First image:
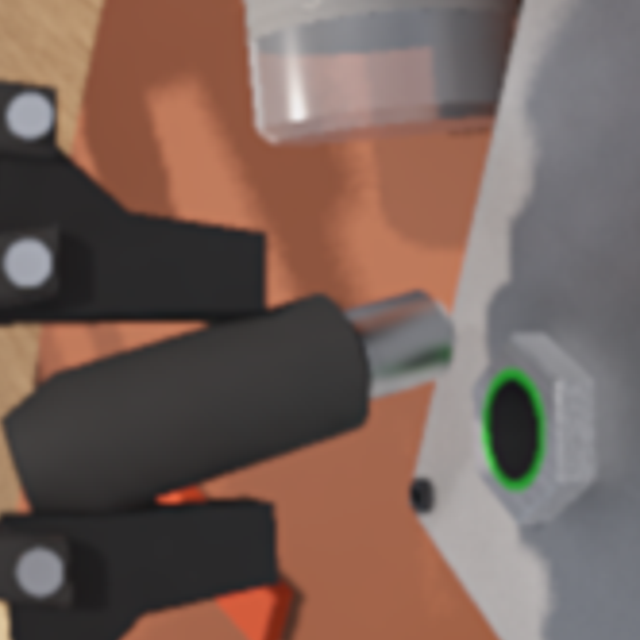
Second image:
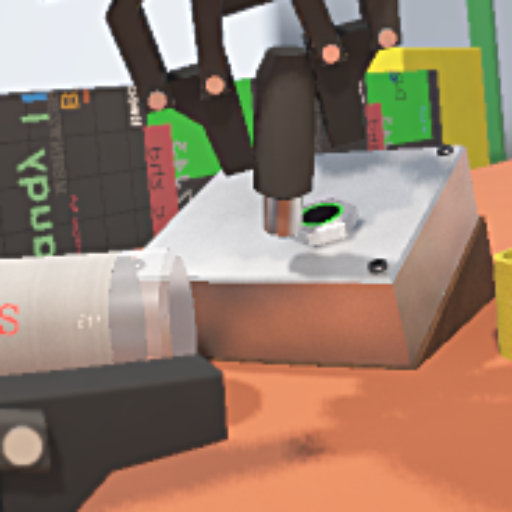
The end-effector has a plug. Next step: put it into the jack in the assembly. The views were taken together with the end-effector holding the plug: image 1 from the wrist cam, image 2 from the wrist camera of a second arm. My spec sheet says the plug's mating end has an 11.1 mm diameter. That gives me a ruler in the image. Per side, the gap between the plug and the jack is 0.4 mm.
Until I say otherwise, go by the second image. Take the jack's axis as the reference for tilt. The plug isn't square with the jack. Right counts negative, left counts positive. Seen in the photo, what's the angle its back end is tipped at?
-15°
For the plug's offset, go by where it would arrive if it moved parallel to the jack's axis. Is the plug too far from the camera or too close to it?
Too close to the camera, by 11.6 mm.
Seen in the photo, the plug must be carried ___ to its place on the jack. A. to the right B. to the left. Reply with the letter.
A
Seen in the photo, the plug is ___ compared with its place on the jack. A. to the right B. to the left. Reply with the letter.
B
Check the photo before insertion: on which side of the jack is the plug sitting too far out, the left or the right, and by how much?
The left, 11.9 mm
